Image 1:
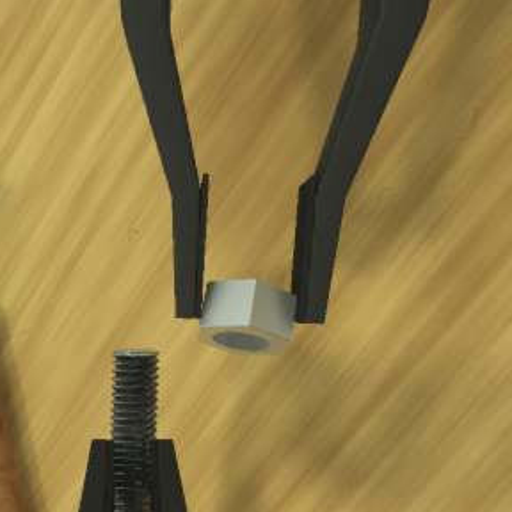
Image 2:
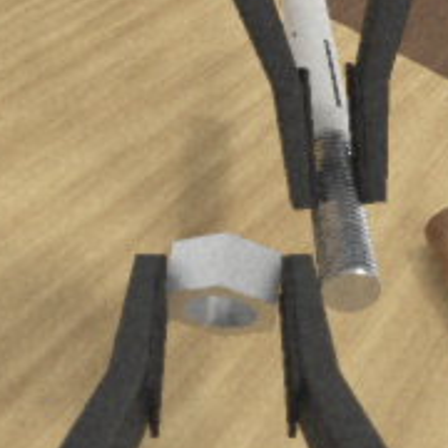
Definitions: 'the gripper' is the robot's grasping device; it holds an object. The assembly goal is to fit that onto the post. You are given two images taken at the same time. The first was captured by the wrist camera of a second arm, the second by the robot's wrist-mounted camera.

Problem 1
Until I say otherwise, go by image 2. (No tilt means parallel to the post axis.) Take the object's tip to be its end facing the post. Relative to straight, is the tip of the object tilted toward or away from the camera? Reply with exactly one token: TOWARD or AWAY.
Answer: TOWARD
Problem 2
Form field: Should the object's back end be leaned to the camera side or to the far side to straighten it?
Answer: The back end should be leaned 20° to the camera side.
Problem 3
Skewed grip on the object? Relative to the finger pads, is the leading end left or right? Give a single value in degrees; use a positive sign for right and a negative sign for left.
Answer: 7
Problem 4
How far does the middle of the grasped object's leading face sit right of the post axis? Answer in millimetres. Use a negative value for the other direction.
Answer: -22.2
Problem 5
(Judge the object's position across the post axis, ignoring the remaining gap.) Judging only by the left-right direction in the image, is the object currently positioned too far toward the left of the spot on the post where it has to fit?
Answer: Yes
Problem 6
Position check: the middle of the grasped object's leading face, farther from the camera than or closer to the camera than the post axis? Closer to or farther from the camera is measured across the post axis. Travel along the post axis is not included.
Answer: Closer
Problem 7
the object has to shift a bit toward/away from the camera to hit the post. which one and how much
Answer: away, 14.4 mm
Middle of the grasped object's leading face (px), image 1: (241, 341)
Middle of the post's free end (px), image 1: (136, 349)
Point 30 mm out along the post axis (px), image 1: (141, 221)
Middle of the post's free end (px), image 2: (351, 292)
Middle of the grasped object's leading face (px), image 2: (228, 260)
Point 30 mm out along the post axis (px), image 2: (372, 420)
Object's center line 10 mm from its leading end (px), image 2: (221, 311)
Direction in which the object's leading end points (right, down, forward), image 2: [0.13, -0.85, 0.52]
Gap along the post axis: 3.9 mm
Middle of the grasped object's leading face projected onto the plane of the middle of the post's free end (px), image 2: (228, 246)
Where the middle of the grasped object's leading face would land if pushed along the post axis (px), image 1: (239, 359)
